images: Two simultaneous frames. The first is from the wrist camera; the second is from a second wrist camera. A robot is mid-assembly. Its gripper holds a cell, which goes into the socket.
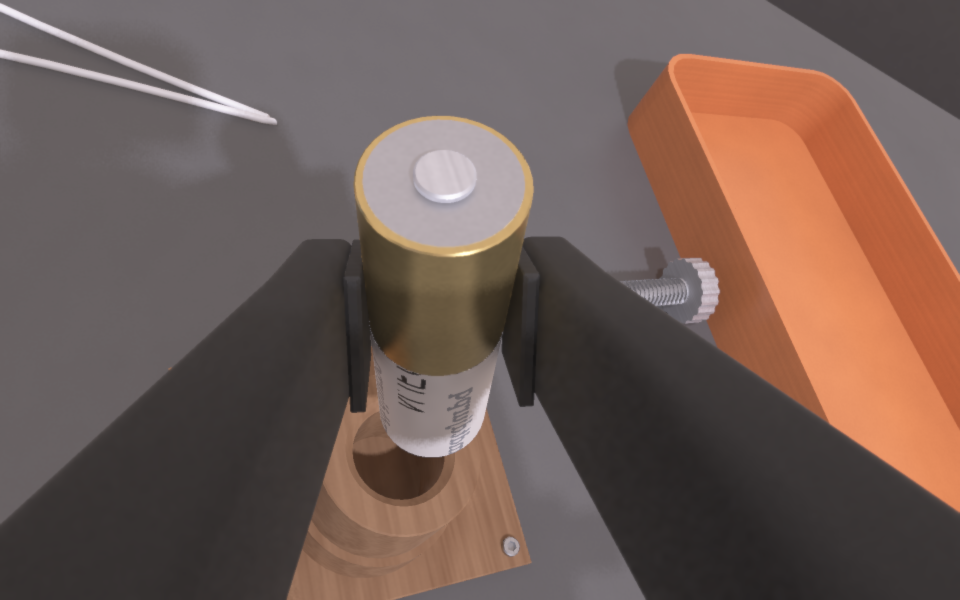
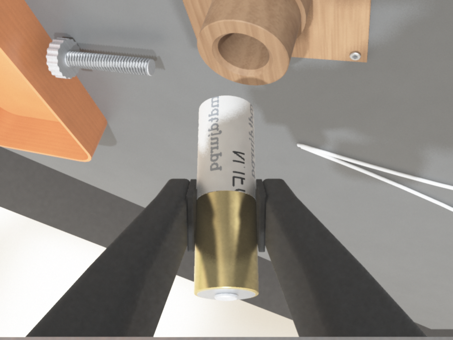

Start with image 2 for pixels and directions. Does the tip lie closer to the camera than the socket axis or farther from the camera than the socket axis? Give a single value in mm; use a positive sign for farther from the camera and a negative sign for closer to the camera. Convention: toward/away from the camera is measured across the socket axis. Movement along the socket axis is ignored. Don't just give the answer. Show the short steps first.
Image 2: tip at (226, 110), socket at (242, 55)
Image 1: tip at (432, 406), socket at (401, 449)
Let g be the gap along the axis, d the offset away from image 2's camera, and s the offset to the right in image 2
s ≈ 0.9 mm
In image 2 it looks 21.2 mm out along the axis: 0.79 g + 0.62 d = 21.2
In image 1 it looks 10.2 mm out along the axis: 0.4 g + 0.81 d - 0.43 s = 10.2
Solving: g = 27.1 mm, d = -0.3 mm
=> -0.3

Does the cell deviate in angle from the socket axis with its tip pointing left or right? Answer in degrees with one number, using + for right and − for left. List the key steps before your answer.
Tip at (226, 110)
50 mm back along its center line: (226, 235)
If it were straight, that would be at (186, 229)
The difference has a component of 39.5 px right
At about 2.93 px/mm, that's 39.5 / 2.93 = 13.5 mm
Its back end leans asin(13.5 / 50) = 16° that way, so its tip points left
=> -16
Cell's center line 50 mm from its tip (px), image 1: (439, 272)
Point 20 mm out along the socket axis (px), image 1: (426, 418)
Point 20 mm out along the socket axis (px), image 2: (228, 94)
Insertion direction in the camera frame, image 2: [0.27, -0.87, 0.42]
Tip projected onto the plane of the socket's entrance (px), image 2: (244, 56)
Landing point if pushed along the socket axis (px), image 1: (397, 450)

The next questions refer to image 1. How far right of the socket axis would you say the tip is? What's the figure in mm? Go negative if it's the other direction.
-0.9
